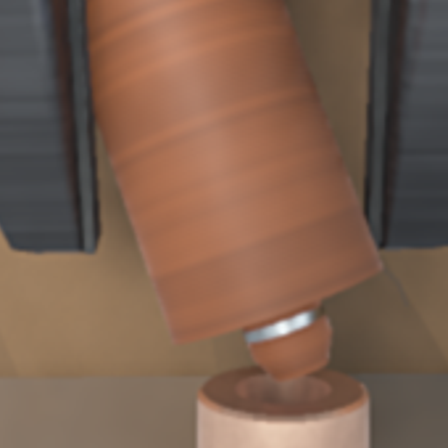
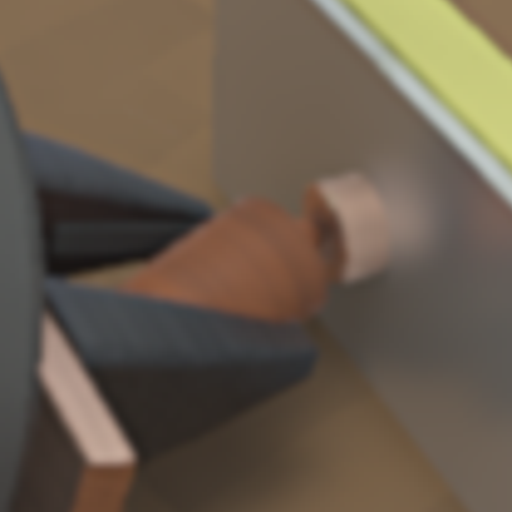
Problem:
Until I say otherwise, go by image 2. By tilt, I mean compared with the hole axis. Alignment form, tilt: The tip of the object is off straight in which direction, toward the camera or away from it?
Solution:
The tip is off straight by 9.7° away from the camera.
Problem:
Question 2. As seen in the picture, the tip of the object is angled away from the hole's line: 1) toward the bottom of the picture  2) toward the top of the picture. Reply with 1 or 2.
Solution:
2
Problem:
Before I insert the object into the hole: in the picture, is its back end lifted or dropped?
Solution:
Dropped
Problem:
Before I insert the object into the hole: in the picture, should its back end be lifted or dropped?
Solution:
Lifted
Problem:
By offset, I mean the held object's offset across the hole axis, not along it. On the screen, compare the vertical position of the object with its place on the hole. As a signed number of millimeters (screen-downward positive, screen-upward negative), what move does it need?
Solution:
+0.7 mm
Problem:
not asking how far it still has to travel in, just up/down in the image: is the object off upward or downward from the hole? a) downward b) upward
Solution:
b
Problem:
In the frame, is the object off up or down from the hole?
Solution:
up
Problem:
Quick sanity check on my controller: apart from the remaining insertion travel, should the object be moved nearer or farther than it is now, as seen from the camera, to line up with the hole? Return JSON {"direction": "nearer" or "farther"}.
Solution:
{"direction": "nearer"}
